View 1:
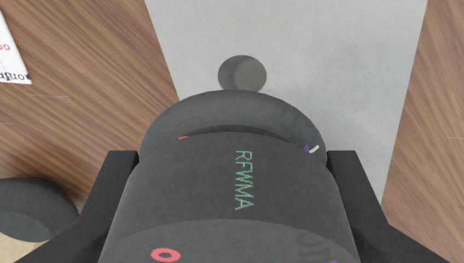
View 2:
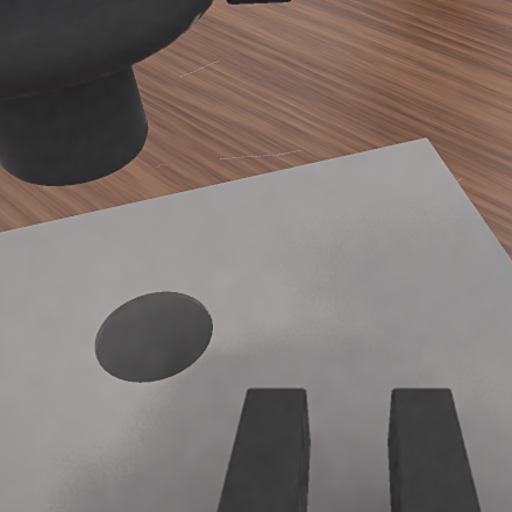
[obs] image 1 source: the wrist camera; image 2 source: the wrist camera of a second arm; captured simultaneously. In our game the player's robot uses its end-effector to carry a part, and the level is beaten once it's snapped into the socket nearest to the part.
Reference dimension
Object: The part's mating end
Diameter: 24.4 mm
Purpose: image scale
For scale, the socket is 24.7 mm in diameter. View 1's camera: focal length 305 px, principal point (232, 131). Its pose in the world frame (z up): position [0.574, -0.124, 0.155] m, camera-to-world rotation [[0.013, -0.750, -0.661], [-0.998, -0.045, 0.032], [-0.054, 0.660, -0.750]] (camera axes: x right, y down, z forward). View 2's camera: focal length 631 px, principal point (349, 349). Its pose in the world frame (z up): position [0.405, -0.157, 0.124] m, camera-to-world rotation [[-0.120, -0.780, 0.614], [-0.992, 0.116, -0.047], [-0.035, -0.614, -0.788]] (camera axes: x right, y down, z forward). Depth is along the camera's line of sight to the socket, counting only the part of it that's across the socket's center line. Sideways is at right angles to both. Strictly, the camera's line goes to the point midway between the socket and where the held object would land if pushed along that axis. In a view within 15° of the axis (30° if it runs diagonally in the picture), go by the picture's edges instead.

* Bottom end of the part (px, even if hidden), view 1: (233, 116)
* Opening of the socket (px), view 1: (242, 77)
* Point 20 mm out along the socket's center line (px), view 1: (240, 101)
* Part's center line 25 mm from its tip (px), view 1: (232, 164)
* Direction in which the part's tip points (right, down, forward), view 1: [0.02, -0.66, 0.75]
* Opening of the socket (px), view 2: (154, 334)
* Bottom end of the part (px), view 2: (75, 143)
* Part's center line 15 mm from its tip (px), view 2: (40, 54)
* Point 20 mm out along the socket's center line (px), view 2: (124, 266)
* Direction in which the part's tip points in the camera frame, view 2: [0.00, 0.62, 0.78]
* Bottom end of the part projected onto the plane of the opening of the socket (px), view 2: (146, 307)
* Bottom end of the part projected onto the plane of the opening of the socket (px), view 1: (238, 63)
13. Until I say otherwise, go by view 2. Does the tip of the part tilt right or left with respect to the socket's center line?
Left
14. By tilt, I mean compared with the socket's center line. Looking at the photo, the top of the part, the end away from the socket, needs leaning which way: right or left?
left
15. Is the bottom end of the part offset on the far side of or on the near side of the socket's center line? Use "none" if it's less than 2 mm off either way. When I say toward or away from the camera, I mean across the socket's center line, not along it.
Far side
